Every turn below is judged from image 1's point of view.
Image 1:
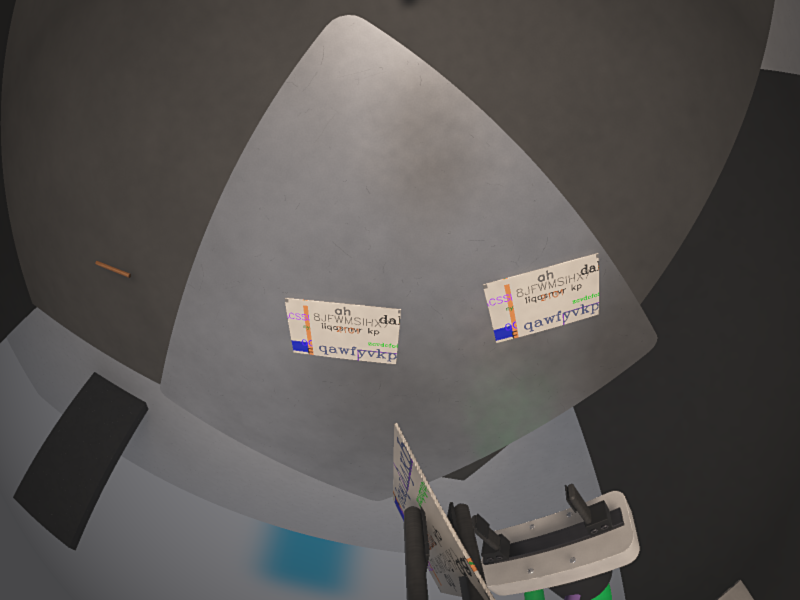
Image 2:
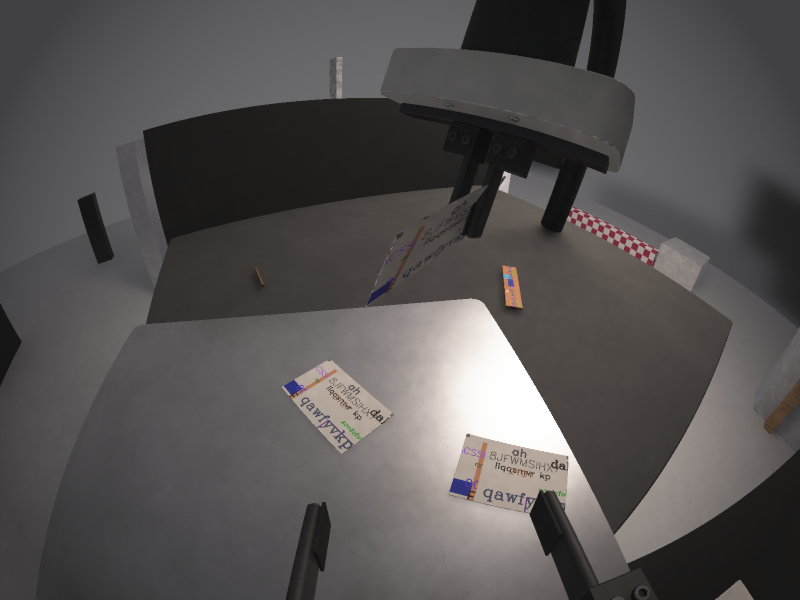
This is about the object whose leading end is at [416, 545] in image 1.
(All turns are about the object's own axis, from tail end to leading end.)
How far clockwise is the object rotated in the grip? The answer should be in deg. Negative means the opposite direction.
-22.8
